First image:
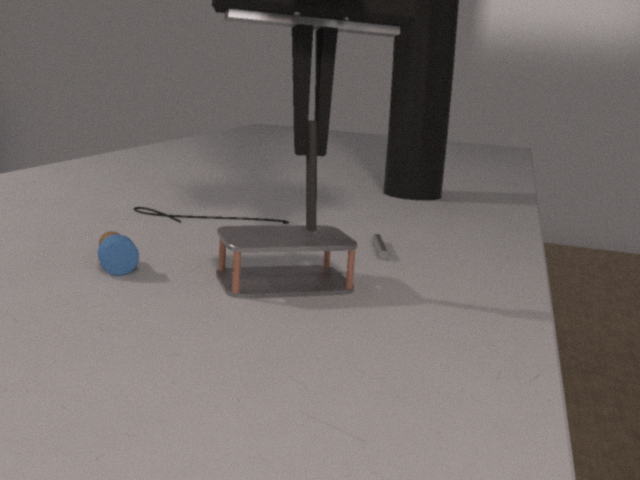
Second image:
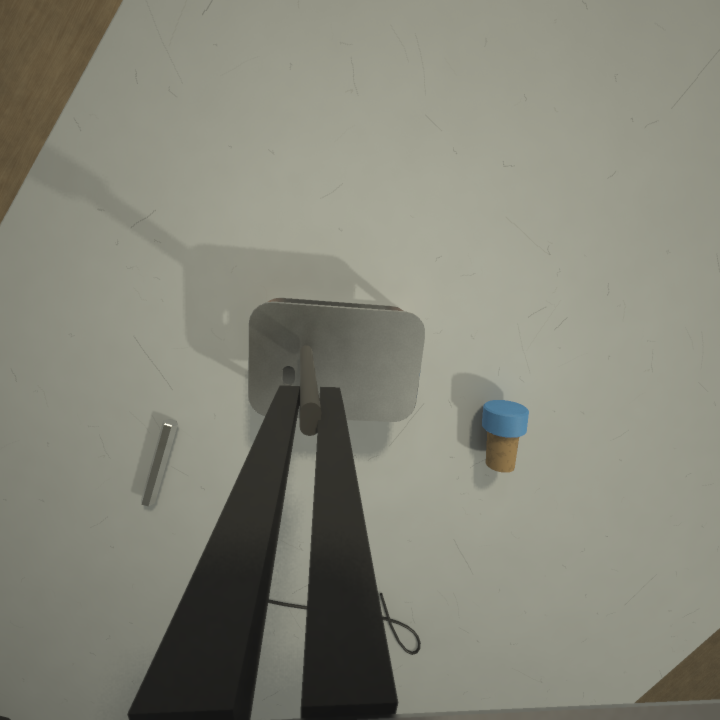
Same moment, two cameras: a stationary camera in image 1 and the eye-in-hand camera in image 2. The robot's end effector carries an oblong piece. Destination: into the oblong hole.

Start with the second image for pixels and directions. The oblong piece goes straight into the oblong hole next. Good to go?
No. Swing the oblong piece's back end 4° left, pivoting on its tip. Shift the oblong piece 5.9 mm left and 14.8 mm to the far side. Then guide it straight in.

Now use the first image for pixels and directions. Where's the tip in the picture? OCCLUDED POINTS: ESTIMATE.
(311, 229)

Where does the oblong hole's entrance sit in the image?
(317, 232)

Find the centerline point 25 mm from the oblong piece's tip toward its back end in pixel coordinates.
(311, 194)

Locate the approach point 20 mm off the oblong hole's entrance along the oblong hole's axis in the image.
(319, 205)

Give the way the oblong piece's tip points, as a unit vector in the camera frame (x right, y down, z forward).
[0.00, 0.97, 0.26]

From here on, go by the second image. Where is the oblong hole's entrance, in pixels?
(288, 376)

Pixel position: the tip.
(306, 355)

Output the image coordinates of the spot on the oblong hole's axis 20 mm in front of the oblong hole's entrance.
(284, 388)

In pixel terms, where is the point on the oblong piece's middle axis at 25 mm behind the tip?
(307, 369)

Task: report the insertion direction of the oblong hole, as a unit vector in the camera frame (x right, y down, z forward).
[-0.08, -0.24, 0.97]

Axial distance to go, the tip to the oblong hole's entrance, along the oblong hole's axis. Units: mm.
5.6 mm

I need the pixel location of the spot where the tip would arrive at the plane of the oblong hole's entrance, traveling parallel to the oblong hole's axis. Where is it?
(306, 352)

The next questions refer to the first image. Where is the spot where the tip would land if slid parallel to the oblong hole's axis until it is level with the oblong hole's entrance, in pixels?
(310, 237)

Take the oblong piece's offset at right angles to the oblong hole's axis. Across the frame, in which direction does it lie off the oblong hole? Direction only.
left

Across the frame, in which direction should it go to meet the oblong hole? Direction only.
right
